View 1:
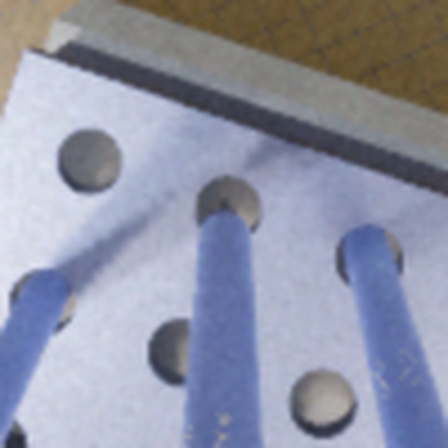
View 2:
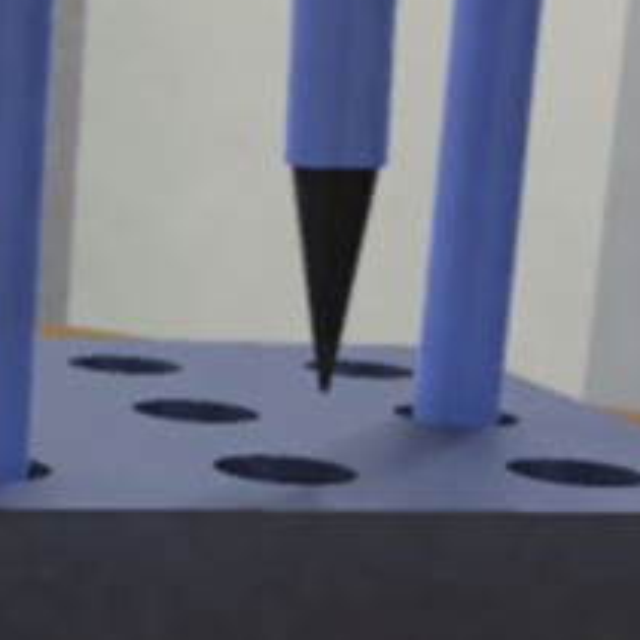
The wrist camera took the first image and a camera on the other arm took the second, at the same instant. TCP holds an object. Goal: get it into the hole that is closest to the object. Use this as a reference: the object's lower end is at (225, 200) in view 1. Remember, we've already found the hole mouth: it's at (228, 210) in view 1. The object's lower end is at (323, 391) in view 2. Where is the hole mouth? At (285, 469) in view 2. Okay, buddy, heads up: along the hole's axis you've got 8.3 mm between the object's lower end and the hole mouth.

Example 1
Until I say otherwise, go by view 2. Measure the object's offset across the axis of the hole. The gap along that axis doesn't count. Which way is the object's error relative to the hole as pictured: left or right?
Right

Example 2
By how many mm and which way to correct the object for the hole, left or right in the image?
3 mm left

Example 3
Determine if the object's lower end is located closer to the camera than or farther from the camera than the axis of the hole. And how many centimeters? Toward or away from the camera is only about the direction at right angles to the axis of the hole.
Closer, 0.3 cm

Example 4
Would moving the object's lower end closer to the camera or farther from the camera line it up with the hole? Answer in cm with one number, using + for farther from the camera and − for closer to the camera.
0.3

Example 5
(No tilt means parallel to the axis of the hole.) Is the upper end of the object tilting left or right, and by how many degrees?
Left, 2 degrees

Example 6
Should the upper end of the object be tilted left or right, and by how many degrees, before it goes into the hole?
Right, 2 degrees

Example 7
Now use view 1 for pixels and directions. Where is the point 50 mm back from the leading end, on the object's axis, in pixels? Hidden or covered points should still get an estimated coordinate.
(224, 307)

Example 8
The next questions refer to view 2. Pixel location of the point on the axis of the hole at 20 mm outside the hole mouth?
(303, 260)

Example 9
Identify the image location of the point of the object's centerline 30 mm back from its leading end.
(340, 62)

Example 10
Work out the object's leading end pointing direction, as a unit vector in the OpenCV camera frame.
[-0.01, 0.97, 0.23]

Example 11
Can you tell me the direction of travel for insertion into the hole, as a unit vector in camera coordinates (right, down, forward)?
[-0.05, 0.97, 0.23]

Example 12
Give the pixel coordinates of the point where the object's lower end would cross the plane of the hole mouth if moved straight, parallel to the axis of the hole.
(316, 479)

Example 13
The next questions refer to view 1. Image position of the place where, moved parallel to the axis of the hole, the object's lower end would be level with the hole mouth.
(227, 188)
